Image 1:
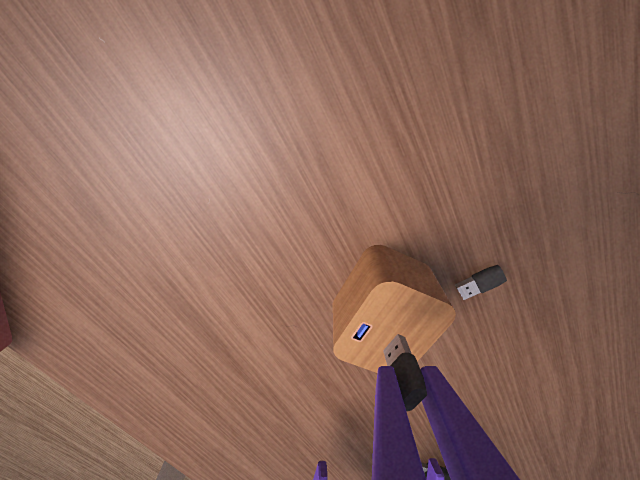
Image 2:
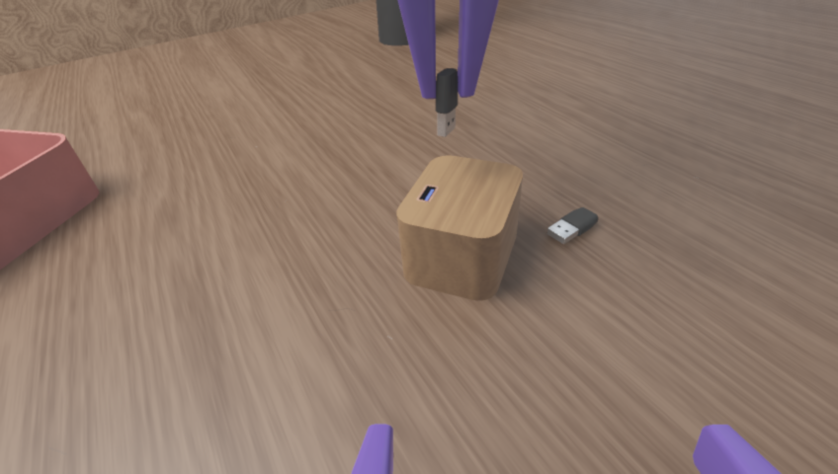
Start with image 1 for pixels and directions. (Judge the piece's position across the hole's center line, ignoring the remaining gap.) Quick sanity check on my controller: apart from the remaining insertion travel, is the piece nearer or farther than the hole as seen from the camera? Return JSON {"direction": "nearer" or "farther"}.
{"direction": "nearer"}
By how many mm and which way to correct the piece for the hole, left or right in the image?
15.2 mm left
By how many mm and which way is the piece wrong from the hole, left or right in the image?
15.2 mm right
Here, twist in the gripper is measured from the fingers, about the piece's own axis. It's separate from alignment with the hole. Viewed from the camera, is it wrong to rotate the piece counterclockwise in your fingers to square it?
No
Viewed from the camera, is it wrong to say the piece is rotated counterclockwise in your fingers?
Yes
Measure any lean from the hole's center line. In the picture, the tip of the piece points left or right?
left
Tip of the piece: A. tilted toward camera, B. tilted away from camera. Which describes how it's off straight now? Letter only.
B
